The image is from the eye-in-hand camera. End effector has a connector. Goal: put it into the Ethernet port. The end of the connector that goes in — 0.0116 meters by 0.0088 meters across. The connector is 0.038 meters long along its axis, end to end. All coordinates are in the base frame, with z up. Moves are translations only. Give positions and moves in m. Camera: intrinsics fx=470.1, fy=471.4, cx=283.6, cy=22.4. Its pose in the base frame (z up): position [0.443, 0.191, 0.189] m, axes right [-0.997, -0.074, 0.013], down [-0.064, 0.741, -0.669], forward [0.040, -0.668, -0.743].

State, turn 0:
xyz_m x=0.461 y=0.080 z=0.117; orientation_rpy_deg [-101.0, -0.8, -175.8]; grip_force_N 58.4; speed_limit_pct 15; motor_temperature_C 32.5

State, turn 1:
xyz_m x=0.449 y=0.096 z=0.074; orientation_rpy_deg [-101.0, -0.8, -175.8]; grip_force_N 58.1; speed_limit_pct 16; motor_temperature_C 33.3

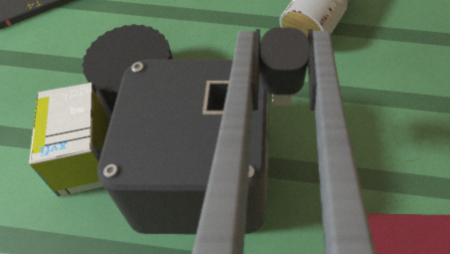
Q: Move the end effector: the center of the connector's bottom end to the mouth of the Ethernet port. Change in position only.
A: x=0.023 y=0.004 z=-0.002
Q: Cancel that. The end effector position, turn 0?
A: x=0.461 y=0.080 z=0.117
